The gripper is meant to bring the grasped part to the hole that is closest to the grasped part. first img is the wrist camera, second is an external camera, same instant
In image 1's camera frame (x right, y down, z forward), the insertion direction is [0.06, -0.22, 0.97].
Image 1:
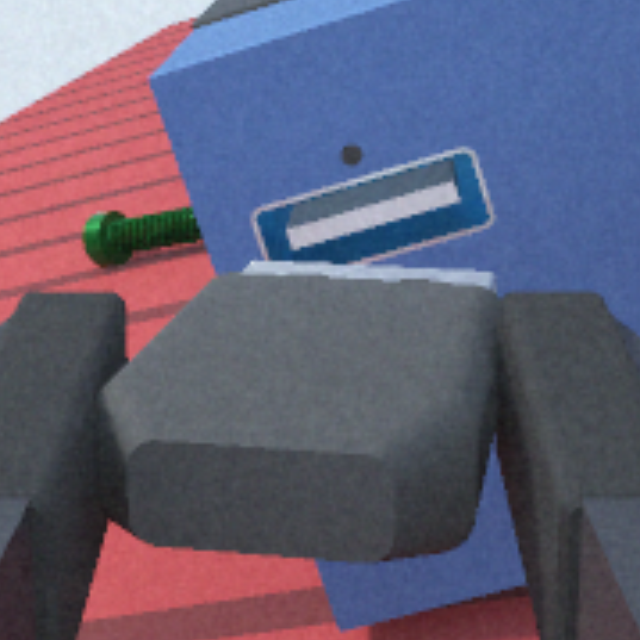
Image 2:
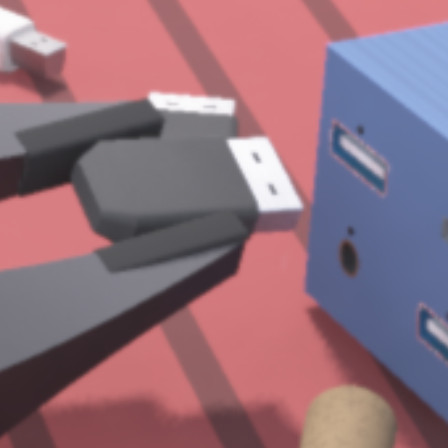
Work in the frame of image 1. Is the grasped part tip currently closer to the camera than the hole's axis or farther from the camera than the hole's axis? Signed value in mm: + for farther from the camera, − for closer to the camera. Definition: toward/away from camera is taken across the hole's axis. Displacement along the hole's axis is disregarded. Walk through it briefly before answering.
Image 1: tip at (371, 305), hole at (372, 218)
Image 2: tip at (280, 184), hole at (358, 157)
Let g be the gap along the axis, d the offset away from image 1's camera, and s the offset to the right in image 1
s ≈ 0.9 mm
In image 1 it looks 7.2 mm out along the axis: 0.27 g + 0.96 d - 0.01 s = 7.2
In image 2 it looks 16.8 mm out along the axis: 0.86 g + 0.42 d - 0.28 s = 16.8
Solving: g = 18.7 mm, d = 2.2 mm
Final answer: 2.2
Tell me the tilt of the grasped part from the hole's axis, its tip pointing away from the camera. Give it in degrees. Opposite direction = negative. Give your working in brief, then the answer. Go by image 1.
Tip at (371, 305)
30 mm back along its center line: (304, 423)
If it were straight, that would be at (355, 449)
The difference has a component of 18.1 px closer to the camera
At about 14.21 px/mm, that's 18.1 / 14.21 = 1.3 mm
Its rear end leans asin(1.3 / 30) = 2° that way, so its tip points farther from the camera
Final answer: 2
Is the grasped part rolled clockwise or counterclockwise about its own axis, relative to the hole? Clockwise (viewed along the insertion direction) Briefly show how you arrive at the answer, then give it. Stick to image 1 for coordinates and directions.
Across its tip, its midline runs from (249, 298) to (496, 311)
Matched to the hole, that would run from (255, 335) to (491, 273)
So it's rolled about 18° clockwise
Final answer: Clockwise
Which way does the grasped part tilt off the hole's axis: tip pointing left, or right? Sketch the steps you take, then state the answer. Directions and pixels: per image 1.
Tip at (371, 305)
30 mm back along its center line: (304, 423)
If it were straight, that would be at (355, 449)
The difference has a component of 54.4 px left
At about 15.22 px/mm, that's 54.4 / 15.22 = 3.6 mm
Its rear end leans asin(3.6 / 30) = 7° that way, so its tip points right
Final answer: Right
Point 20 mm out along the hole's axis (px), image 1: (363, 281)
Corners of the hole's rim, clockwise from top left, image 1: (253, 213), (469, 150), (491, 222), (277, 284)
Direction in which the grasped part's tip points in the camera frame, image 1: [0.17, -0.16, 0.97]
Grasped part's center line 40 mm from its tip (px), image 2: (102, 195)
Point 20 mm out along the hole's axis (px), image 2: (276, 174)
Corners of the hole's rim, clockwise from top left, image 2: (333, 120), (387, 164), (384, 195), (330, 151)
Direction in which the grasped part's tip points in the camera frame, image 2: [0.89, -0.01, 0.46]
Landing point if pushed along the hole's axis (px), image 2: (357, 168)
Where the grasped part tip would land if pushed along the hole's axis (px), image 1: (378, 243)
